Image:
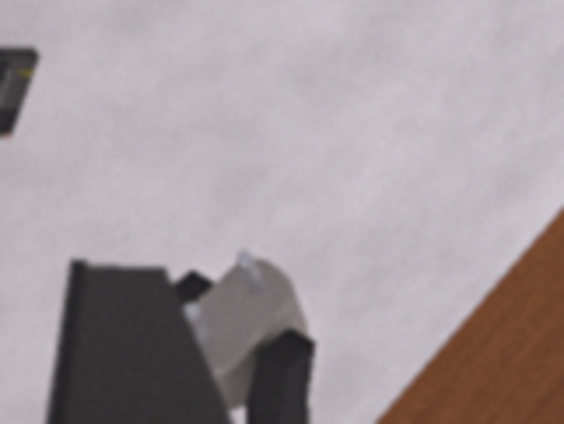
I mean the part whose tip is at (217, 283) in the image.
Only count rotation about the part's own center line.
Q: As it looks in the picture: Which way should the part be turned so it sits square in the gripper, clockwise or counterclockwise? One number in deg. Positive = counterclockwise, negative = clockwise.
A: 10
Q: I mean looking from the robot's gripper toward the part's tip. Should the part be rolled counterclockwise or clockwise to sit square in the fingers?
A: clockwise
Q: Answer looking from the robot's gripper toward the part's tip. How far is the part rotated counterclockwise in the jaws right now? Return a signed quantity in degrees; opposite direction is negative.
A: 10
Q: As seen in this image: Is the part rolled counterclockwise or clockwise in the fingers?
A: clockwise
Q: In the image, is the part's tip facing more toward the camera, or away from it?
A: toward
